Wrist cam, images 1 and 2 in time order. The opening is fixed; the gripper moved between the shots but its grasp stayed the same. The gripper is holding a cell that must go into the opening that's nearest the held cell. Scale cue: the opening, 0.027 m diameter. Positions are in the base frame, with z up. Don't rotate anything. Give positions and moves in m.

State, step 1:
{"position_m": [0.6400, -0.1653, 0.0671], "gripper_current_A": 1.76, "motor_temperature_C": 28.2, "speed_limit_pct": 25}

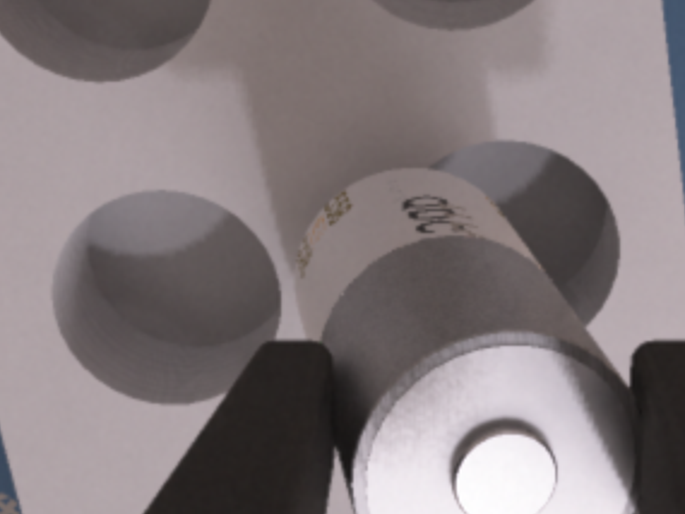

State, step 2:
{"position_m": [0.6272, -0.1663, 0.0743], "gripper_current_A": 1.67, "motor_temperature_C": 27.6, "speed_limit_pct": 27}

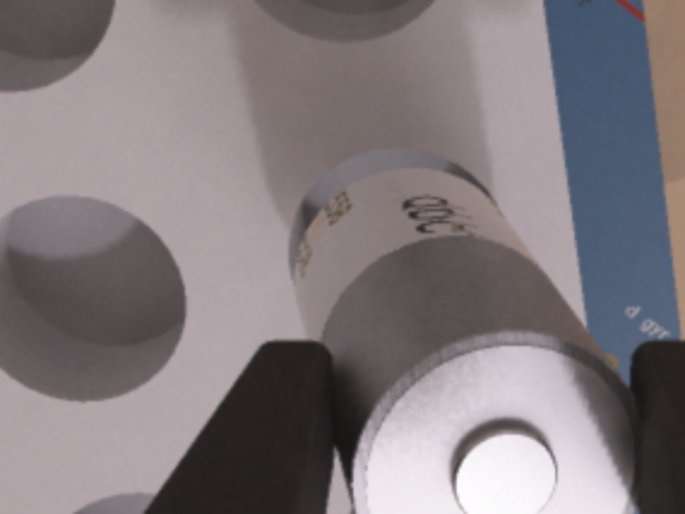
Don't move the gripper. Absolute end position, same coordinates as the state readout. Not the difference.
[0.6272, -0.1663, 0.0743]
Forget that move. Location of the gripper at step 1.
[0.6400, -0.1653, 0.0671]
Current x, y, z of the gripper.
[0.6272, -0.1663, 0.0743]
